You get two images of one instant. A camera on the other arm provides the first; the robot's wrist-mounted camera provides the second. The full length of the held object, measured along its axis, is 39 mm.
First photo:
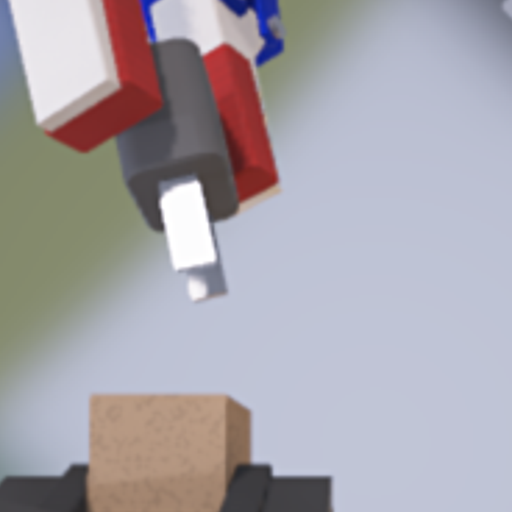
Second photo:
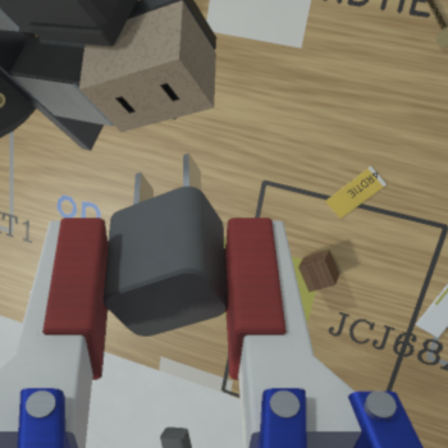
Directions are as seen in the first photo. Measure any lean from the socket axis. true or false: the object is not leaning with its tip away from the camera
true

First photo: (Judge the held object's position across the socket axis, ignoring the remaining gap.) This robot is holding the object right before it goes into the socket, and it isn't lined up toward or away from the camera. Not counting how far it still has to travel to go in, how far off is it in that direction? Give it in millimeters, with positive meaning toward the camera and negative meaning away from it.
-4.9 mm

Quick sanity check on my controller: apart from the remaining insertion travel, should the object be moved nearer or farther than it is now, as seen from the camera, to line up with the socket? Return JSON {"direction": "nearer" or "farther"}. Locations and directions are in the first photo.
{"direction": "nearer"}

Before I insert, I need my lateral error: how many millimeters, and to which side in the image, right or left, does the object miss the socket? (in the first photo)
3.9 mm, right

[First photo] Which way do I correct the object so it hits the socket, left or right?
left

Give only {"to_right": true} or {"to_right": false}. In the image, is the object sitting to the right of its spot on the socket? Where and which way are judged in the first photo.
{"to_right": true}

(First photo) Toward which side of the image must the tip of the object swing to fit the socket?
Left

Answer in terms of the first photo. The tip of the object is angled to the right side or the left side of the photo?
It is angled to the right side.
